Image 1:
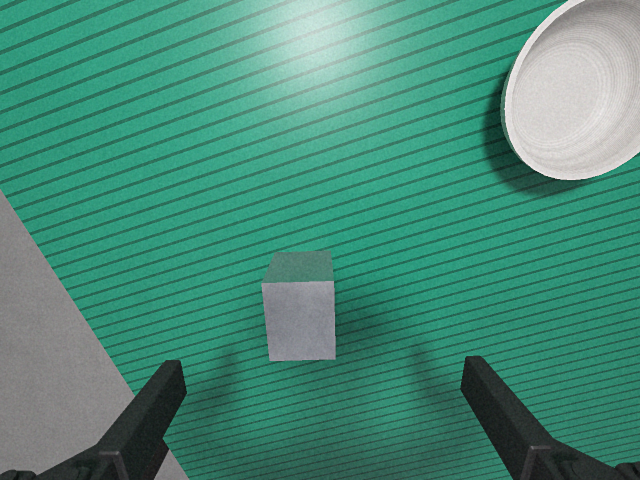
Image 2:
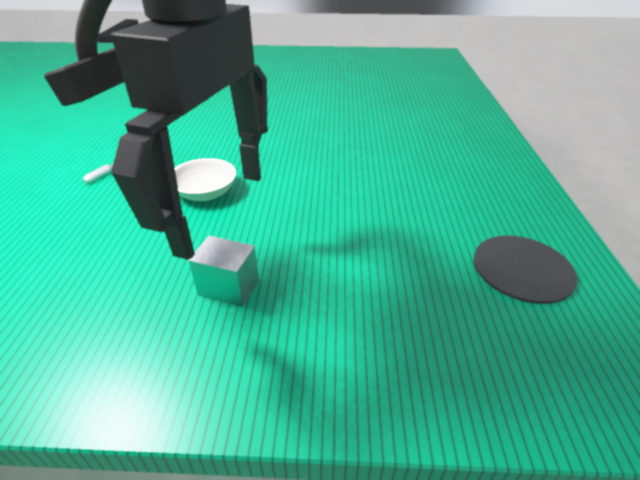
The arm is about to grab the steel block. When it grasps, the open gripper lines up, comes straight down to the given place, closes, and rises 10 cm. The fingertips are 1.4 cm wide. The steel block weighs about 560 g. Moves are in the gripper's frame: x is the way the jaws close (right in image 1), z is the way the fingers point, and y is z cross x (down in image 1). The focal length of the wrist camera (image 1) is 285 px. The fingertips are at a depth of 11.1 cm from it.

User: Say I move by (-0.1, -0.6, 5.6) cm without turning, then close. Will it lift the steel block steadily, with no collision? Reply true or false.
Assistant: true
